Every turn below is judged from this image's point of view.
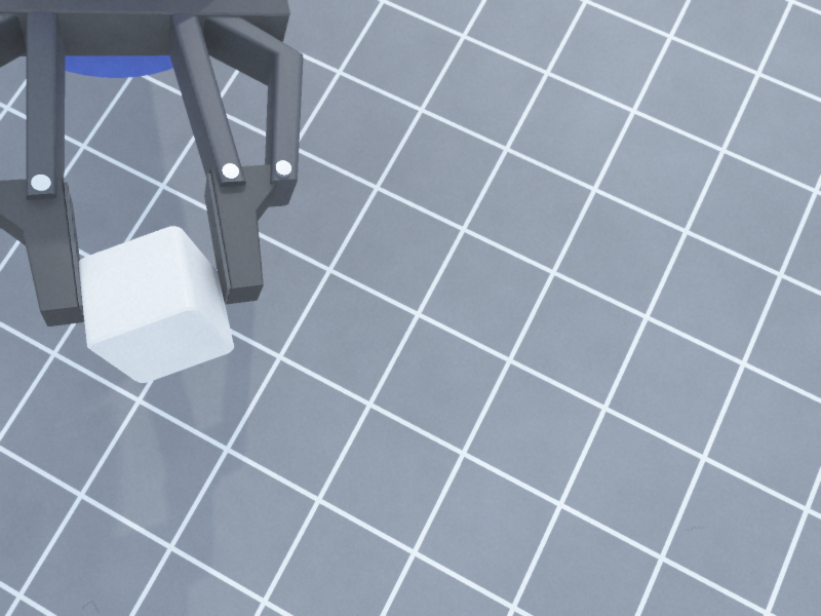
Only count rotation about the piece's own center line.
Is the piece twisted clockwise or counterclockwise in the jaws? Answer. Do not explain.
Counterclockwise

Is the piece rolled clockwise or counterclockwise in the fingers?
Counterclockwise
